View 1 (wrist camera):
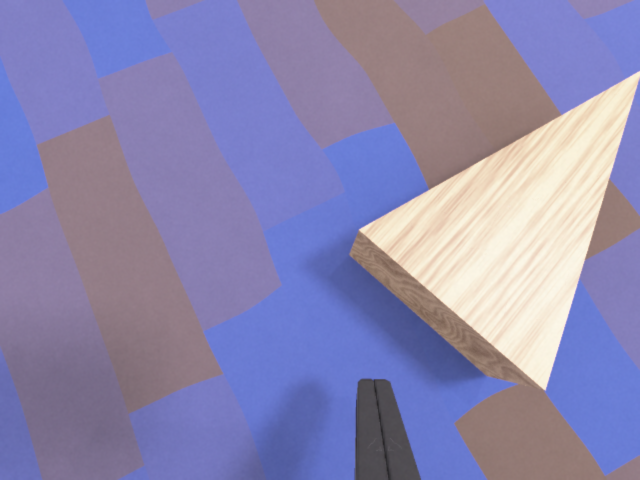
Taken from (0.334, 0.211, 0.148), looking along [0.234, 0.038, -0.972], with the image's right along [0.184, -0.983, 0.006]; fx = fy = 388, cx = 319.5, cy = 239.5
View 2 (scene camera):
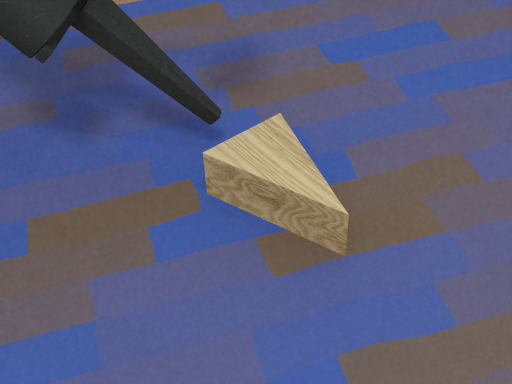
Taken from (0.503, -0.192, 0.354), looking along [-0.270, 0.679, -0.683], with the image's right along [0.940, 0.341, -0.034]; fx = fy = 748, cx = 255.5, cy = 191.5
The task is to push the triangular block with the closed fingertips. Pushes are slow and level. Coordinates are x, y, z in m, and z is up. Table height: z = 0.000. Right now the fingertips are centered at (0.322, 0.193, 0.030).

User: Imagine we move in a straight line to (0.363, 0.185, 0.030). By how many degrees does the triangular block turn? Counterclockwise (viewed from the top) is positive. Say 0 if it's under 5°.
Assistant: -10
